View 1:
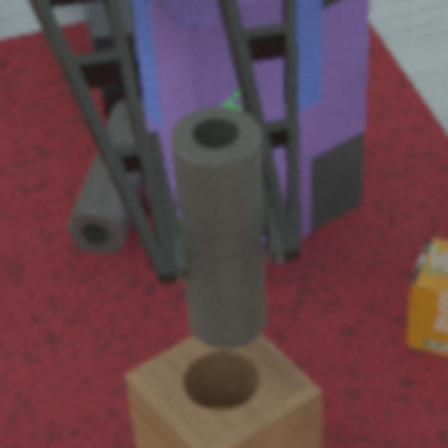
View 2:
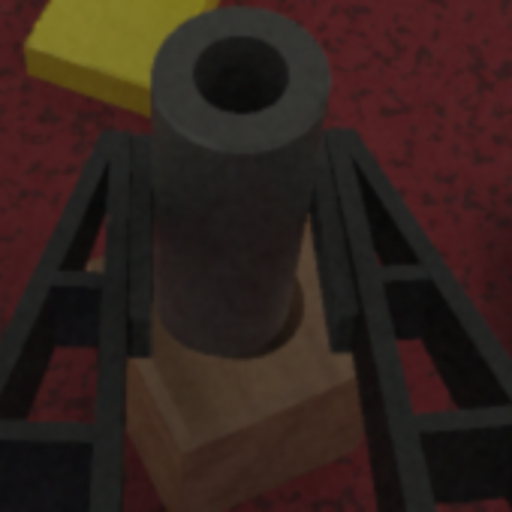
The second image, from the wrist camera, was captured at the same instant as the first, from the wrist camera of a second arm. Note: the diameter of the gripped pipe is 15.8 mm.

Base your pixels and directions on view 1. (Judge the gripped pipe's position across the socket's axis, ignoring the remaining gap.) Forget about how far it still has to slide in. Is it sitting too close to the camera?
No
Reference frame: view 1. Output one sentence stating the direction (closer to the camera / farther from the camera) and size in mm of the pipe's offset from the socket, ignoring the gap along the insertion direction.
The pipe is 5.1 mm farther from the camera.
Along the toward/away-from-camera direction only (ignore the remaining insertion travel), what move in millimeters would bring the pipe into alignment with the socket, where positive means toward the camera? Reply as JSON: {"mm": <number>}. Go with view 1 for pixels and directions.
{"mm": 5.1}
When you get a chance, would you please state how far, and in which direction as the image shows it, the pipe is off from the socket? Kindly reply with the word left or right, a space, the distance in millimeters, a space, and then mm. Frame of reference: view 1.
right 2.2 mm
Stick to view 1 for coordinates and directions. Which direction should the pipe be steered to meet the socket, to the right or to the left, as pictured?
It should be steered to the left.
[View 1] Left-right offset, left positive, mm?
-2.2 mm
